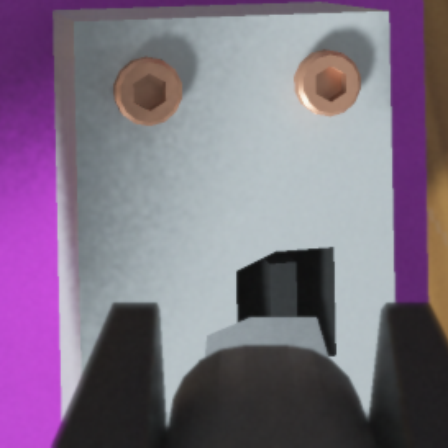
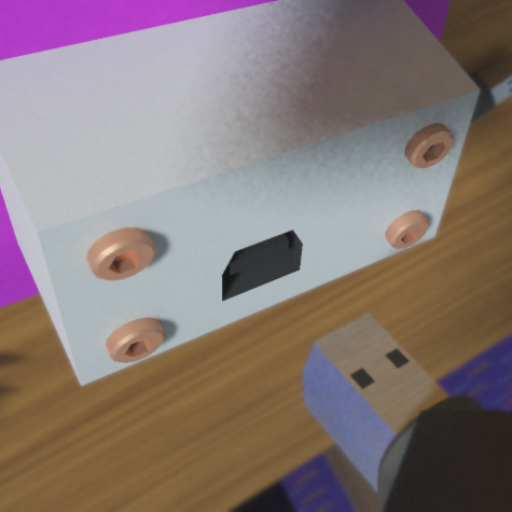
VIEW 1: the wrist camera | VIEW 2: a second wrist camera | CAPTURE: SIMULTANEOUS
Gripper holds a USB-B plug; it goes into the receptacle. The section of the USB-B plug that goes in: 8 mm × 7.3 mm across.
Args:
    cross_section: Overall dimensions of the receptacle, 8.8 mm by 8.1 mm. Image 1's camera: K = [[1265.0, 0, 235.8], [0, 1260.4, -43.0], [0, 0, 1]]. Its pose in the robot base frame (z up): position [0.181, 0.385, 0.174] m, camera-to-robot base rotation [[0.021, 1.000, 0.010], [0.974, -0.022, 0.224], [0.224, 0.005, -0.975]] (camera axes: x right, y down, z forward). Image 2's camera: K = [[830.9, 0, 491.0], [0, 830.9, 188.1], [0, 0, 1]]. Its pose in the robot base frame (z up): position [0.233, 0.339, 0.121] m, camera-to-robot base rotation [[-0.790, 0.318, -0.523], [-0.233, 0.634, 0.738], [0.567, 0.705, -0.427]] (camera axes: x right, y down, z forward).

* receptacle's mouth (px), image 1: (286, 305)
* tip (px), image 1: (261, 377)
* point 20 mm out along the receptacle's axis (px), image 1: (368, 391)
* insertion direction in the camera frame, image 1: [-0.22, 0.00, 0.97]
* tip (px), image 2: (340, 354)
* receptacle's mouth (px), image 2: (263, 263)
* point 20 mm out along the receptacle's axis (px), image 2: (361, 426)
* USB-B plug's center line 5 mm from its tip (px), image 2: (373, 390)
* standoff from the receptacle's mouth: 15.2 mm
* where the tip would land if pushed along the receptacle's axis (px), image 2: (263, 229)
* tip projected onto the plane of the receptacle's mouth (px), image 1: (214, 313)
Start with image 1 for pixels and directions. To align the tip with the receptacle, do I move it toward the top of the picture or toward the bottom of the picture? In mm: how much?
0.3 mm up
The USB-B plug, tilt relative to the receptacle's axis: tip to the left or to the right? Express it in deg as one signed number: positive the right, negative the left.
+13
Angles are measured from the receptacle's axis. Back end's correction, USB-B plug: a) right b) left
a
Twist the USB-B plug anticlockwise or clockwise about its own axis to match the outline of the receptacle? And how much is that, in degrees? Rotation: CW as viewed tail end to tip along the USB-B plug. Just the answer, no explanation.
2 deg anticlockwise
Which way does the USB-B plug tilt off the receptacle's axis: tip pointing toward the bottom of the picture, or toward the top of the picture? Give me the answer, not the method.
down
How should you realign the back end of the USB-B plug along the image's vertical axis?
Tilt it down
